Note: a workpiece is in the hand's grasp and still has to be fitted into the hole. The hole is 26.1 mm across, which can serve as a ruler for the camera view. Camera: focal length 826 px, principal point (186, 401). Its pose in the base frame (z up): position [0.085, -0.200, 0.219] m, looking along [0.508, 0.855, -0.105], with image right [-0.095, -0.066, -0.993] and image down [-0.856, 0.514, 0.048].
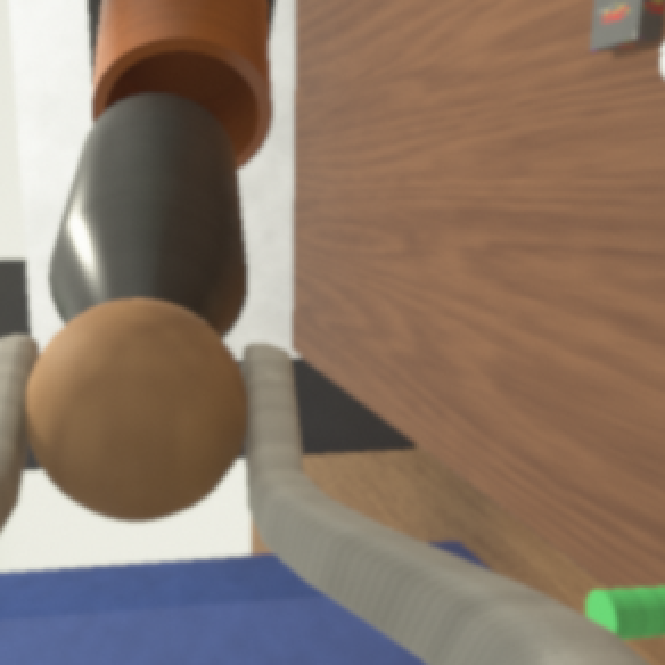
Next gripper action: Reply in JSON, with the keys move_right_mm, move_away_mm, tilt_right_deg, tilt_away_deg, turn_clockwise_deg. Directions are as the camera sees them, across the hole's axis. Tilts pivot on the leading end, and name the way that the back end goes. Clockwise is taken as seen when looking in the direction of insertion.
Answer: {"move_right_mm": 3.5, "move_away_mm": 0.4, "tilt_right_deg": 1, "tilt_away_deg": 21, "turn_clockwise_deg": 0}

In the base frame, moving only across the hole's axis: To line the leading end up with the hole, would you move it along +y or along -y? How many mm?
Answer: +y, 0.3 mm

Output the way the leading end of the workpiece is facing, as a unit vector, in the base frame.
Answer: [0.93, 0.35, -0.12]

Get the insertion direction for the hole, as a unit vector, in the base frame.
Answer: [0.99, 0.00, -0.11]

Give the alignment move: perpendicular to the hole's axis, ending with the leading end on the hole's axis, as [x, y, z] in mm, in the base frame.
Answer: [-0.4, 0.3, -3.5]
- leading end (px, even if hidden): (158, 172)
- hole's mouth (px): (181, 118)
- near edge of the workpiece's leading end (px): (161, 95)
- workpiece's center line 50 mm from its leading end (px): (143, 350)
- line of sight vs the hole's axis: 40°
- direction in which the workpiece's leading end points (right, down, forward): [0.01, -0.62, 0.79]
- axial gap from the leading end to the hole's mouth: 13.4 mm
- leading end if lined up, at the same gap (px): (180, 175)
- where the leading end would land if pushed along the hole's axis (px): (161, 115)
